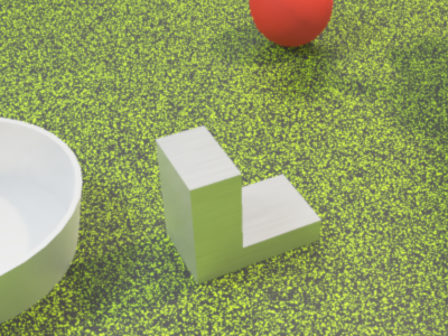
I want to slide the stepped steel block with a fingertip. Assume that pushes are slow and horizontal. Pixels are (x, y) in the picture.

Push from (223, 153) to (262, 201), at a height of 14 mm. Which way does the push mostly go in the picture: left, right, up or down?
down

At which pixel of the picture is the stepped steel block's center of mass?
(220, 209)

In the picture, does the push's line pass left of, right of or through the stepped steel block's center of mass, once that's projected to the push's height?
Right of it

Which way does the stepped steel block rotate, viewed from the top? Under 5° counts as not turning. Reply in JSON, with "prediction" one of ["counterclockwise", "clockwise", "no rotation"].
{"prediction": "clockwise"}
